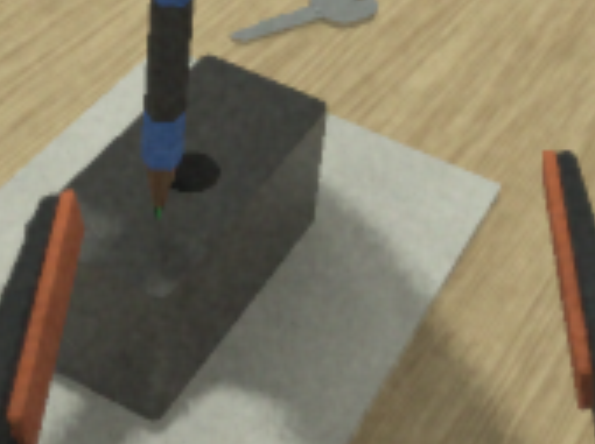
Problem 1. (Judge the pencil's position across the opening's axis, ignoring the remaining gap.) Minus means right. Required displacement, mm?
-7 mm
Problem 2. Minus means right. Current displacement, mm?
7 mm
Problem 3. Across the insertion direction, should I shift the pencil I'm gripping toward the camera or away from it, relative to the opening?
I should shift it away from the camera.
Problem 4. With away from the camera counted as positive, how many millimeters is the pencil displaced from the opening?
-15 mm
